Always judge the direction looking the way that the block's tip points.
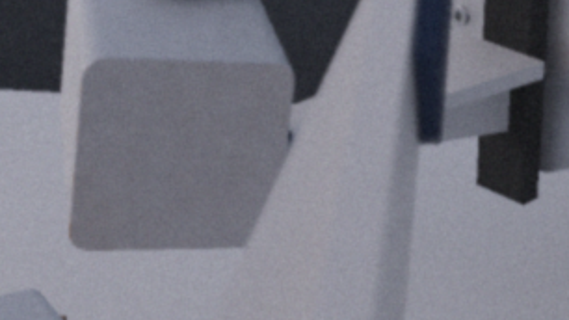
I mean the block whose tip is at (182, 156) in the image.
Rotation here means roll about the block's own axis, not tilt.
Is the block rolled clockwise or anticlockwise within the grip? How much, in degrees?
anticlockwise, 6°
